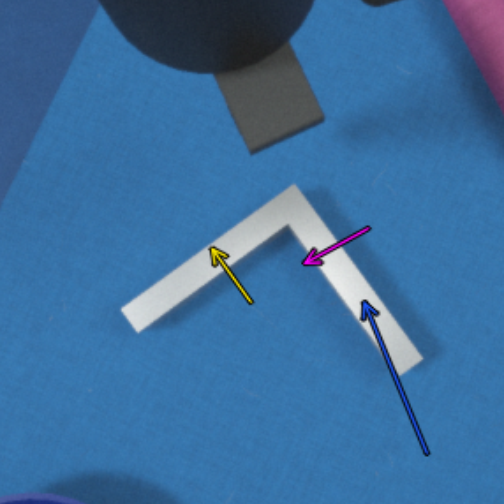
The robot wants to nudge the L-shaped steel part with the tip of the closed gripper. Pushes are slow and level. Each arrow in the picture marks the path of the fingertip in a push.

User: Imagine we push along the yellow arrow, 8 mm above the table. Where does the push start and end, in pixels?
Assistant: From [251, 302] to [212, 249]

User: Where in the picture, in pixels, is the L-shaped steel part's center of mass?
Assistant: [281, 274]

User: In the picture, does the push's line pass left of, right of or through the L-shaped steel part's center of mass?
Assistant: Left of it

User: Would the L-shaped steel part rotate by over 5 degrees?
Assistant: Yes.
